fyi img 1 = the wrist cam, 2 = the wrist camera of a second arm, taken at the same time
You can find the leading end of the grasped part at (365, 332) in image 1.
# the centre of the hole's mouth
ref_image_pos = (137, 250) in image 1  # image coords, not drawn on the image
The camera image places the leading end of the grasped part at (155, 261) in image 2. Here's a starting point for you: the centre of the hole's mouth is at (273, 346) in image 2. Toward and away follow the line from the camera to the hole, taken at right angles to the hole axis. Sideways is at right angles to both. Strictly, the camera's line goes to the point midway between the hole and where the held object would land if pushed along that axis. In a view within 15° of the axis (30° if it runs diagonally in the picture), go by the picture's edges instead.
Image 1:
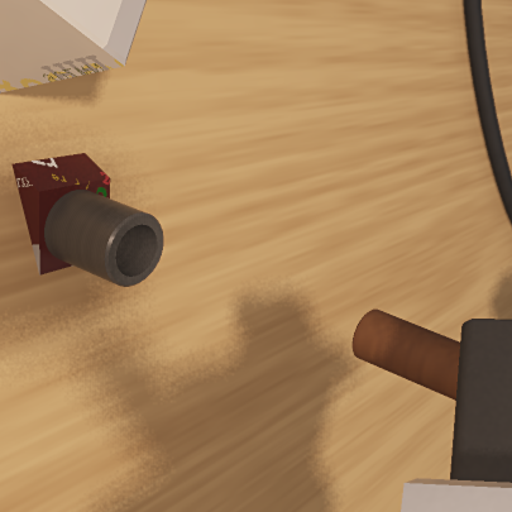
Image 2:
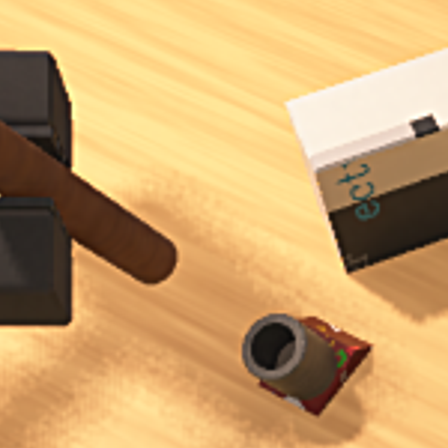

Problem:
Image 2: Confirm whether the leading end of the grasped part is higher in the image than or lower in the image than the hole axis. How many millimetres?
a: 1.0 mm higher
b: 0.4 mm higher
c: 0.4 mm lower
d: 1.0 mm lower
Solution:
a
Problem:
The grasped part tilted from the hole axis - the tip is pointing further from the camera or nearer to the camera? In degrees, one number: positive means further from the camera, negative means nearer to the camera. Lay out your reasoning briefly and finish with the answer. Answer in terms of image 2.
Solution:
If it were straight, the grasped part would be seen about 37° from end-on
It's seen about 37° from end-on
Its rear end leans 37 - 37 = 0°
Answer: 0
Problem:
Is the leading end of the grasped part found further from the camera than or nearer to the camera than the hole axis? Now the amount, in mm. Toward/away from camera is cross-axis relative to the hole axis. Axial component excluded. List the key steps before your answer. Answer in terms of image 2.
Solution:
Image 2: tip at (155, 261), hole at (273, 346)
Image 1: tip at (365, 332), hole at (137, 250)
Let g be the gap along the axis, d the offset away from image 2's camera, and s the offset downward in image 2
s ≈ -1.0 mm
In image 2 it looks 20.4 mm out along the axis: 0.51 g + 0.86 d = 20.4
In image 1 it looks 32.8 mm out along the axis: 0.75 g - 0.61 d + 0.27 s = 32.8
Solving: g = 42.8 mm, d = -1.6 mm
Answer: Nearer, 1.6 mm
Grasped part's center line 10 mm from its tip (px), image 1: (426, 357)
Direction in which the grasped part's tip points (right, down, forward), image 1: [-0.85, -0.33, 0.41]
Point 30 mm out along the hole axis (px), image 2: (188, 291)
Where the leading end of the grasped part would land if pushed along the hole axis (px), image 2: (282, 345)
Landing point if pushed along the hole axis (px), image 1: (144, 243)
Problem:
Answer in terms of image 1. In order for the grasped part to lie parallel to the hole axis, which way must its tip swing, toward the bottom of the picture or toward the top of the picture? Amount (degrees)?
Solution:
Down, 1°
